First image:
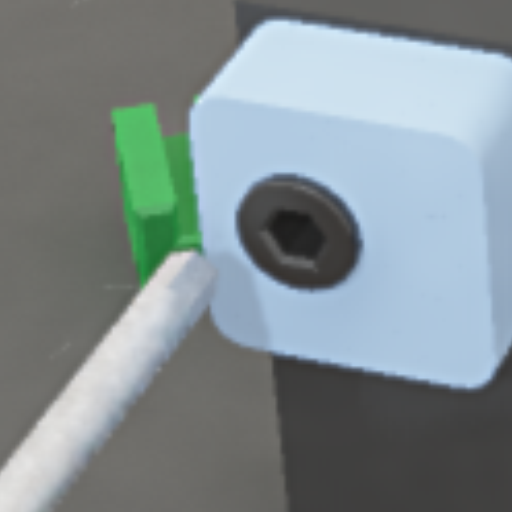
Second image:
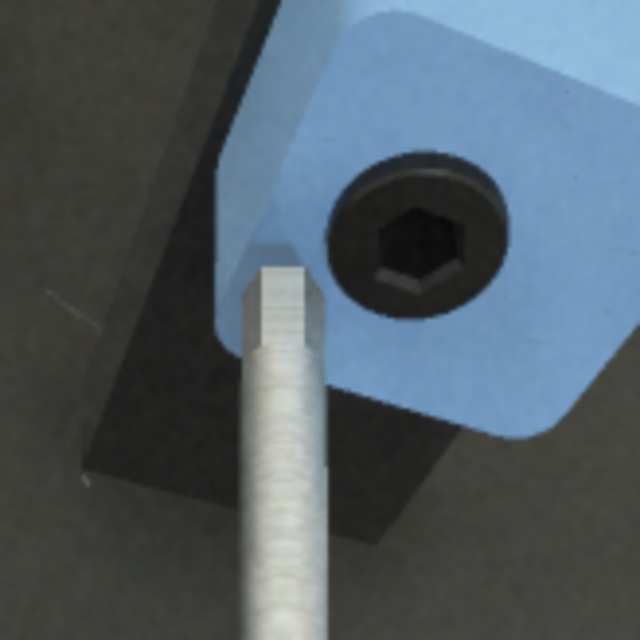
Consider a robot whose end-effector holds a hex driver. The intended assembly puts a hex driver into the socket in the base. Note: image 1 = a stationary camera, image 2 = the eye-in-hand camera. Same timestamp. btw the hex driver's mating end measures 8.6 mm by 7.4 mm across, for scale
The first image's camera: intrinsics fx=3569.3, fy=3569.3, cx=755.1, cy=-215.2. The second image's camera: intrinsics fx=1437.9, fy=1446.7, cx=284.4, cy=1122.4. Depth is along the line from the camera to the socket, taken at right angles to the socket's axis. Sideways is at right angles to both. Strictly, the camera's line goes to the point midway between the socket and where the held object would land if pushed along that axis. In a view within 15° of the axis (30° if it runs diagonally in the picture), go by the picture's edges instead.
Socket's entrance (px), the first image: (294, 238)
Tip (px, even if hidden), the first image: (195, 272)
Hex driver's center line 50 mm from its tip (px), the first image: (28, 490)
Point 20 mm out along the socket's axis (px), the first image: (233, 320)
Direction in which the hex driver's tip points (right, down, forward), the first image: [0.31, -0.46, 0.84]
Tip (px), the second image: (283, 291)
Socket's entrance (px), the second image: (417, 251)
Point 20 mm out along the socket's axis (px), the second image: (422, 416)
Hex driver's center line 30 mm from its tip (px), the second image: (283, 548)
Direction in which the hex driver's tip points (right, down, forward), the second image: [0.00, -0.97, 0.24]
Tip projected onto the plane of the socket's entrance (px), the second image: (283, 246)
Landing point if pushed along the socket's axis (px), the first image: (212, 249)
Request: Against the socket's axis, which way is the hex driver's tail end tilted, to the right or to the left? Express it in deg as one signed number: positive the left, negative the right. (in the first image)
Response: -0.1
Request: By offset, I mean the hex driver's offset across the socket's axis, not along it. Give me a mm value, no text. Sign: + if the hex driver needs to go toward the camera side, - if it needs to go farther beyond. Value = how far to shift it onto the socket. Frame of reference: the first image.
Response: 11.2
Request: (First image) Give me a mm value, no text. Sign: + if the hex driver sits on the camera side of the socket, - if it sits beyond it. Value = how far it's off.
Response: -11.2
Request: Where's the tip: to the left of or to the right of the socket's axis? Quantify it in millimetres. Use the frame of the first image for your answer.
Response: Left, 8.4 mm
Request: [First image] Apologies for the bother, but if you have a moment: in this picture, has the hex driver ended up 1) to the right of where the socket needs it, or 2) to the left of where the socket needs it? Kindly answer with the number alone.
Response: 2
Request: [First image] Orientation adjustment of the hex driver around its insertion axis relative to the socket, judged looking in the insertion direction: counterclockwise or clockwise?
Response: clockwise
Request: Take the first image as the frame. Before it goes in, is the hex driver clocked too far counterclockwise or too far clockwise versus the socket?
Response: counterclockwise
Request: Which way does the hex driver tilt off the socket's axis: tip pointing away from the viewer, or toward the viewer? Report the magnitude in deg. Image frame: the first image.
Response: 0.0°
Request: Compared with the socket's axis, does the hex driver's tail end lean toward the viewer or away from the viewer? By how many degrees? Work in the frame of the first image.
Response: 0.0°
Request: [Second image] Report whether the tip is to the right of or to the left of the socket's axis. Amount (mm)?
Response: Left, 13.9 mm
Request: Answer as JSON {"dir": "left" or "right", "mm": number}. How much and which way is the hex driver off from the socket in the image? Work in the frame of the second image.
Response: {"dir": "left", "mm": 13.9}
